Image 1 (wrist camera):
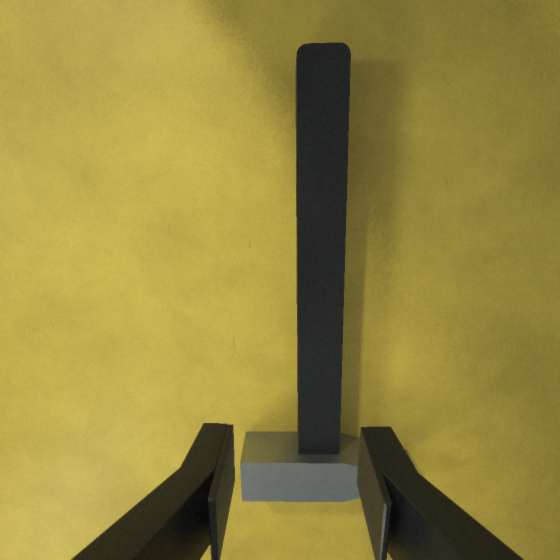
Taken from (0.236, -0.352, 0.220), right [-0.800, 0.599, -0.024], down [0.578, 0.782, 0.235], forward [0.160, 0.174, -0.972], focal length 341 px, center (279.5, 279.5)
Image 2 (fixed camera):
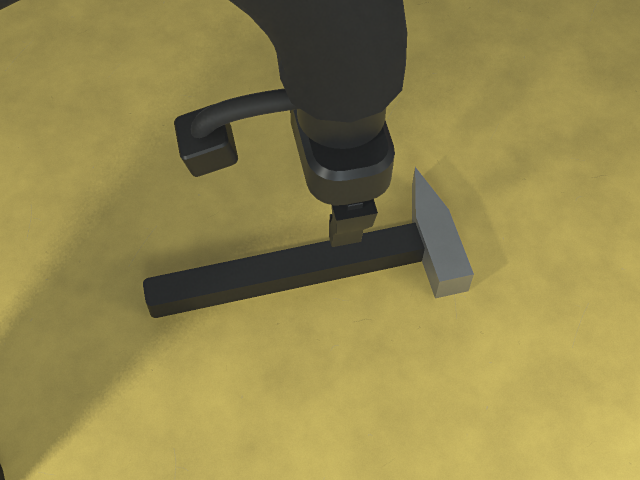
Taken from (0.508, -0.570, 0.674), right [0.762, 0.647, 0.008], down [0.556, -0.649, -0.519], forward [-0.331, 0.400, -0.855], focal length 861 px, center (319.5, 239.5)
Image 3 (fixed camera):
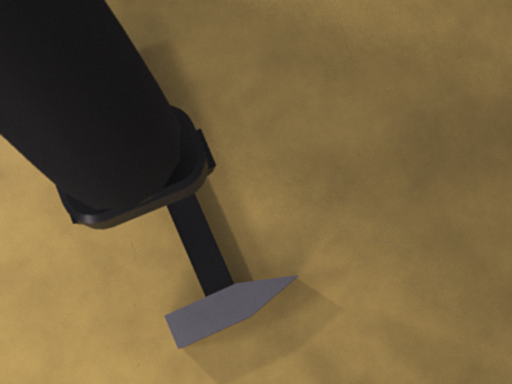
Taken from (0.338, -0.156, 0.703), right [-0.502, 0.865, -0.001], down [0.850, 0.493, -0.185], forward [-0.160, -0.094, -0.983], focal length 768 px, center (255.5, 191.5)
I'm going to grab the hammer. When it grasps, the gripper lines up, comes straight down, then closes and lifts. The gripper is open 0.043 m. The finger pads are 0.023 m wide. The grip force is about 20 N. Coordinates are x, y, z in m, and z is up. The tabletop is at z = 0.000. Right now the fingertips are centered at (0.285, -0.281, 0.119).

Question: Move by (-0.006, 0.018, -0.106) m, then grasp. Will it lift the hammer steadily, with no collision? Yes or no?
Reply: No
